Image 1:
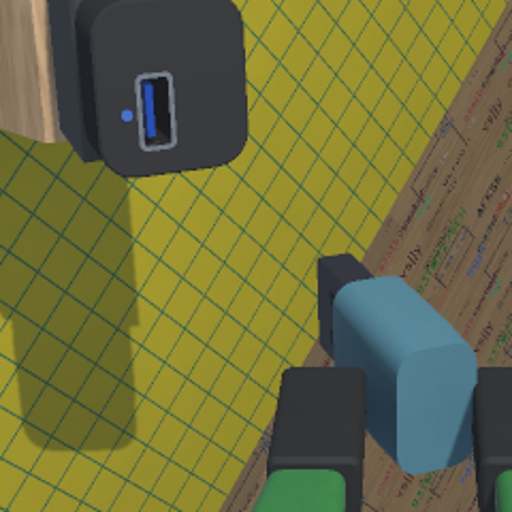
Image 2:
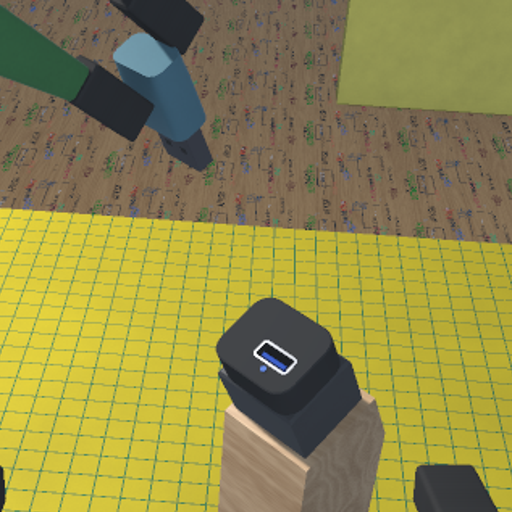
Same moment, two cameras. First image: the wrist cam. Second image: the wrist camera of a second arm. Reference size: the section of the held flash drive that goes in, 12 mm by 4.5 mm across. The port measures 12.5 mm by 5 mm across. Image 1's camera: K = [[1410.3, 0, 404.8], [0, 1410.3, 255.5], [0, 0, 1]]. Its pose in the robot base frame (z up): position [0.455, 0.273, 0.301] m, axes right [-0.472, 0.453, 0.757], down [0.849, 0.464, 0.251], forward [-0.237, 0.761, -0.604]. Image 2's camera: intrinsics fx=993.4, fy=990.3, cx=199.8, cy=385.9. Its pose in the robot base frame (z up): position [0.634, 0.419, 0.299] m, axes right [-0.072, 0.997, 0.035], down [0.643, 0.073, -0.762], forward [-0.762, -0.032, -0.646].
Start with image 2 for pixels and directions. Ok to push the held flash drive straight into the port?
Yes. It's lined up and straight, so push it straight in.
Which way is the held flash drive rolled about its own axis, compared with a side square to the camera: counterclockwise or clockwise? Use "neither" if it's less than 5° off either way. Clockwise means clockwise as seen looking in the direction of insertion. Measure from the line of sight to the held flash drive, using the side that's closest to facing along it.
Counterclockwise
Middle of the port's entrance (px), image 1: (156, 111)
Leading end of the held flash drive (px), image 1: (334, 298)
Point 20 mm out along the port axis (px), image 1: (186, 143)
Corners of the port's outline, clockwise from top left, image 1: (139, 79), (167, 76), (172, 143), (144, 147)
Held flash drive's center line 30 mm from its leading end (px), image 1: (432, 405)
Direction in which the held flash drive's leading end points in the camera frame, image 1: [-0.39, -0.35, 0.85]
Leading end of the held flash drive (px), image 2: (190, 157)
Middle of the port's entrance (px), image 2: (275, 357)
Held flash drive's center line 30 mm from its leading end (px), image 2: (147, 58)
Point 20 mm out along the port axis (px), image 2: (259, 320)
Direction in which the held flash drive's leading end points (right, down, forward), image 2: [0.29, 0.50, 0.81]
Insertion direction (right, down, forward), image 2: [0.29, 0.51, 0.81]
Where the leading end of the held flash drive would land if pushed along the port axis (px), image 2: (275, 357)
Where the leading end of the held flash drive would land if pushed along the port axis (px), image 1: (156, 111)
